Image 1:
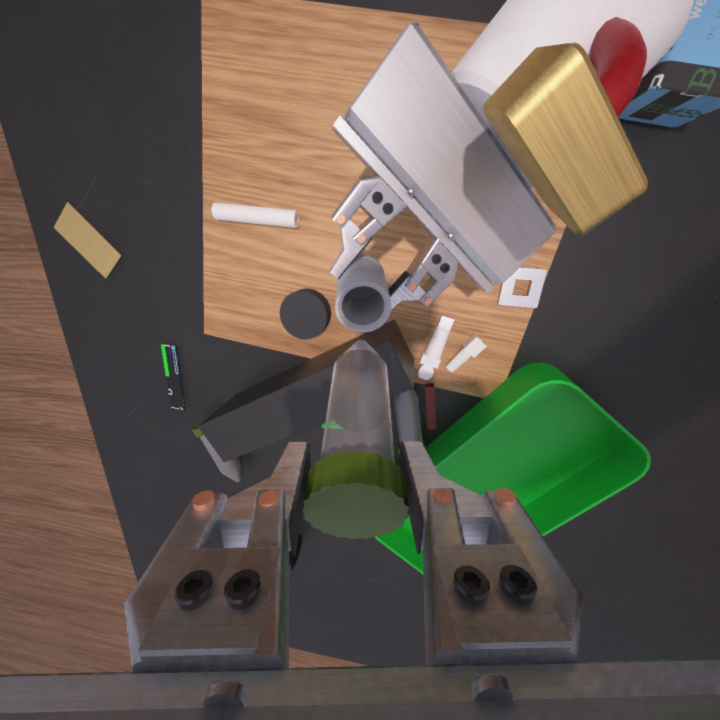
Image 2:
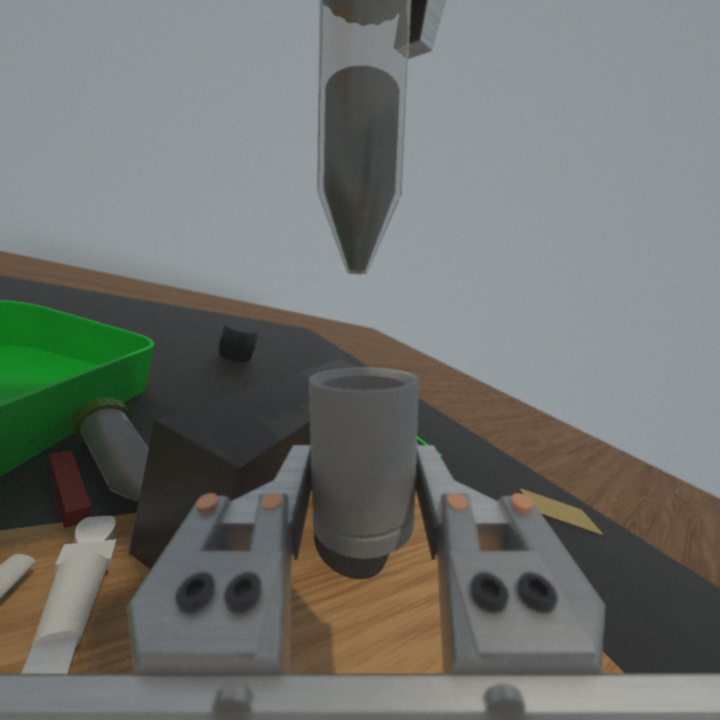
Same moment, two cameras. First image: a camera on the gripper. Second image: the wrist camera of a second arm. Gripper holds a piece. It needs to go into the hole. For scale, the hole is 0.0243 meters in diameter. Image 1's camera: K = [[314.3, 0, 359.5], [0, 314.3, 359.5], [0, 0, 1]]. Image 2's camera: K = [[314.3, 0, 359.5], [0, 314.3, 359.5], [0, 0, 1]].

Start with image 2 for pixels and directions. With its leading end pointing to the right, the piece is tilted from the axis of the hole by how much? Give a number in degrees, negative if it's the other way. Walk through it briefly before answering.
Leading end at (357, 272)
50 mm back along its center line: (362, 80)
If it were straight, that would be at (356, 76)
The difference has a component of 6.1 px to the right
At about 3.77 px/mm, that's 6.1 / 3.77 = 1.6 mm
Its rear end leans asin(1.6 / 50) = 2° that way, so its leading end points to the left
So: -2
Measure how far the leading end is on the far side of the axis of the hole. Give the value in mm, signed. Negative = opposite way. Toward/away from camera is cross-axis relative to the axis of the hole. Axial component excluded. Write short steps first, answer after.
Image 2: leading end at (357, 272), hole at (363, 377)
Image 1: leading end at (361, 344), hole at (363, 308)
Let g be the gap along the axis, d the offset away from image 2's camera, and s the offset to the right in image 2
s ≈ -1.9 mm
In image 2 it looks 30.2 mm out along the axis: 0.98 g + 0.22 d = 30.2
In image 1 it looks -2.1 mm across the axis (right is positive): -0.72 d - 0.7 s = -2.1
Solving: g = 29.7 mm, d = 4.8 mm
So: 4.8
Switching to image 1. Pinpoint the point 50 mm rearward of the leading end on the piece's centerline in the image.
(358, 420)
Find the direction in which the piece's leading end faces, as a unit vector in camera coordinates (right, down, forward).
[0.02, -0.59, 0.81]
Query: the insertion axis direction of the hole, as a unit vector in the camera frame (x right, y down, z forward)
[-0.02, -0.59, 0.81]
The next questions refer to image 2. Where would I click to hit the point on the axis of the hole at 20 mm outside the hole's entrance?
(363, 307)
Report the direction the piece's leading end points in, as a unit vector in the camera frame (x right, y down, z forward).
[-0.03, 0.99, 0.14]
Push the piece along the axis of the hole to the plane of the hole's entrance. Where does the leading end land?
(357, 374)
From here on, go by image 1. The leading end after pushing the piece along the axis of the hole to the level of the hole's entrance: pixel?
(360, 315)
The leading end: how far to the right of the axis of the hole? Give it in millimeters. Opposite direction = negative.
-2.0
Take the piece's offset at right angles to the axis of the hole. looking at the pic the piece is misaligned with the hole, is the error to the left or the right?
to the left
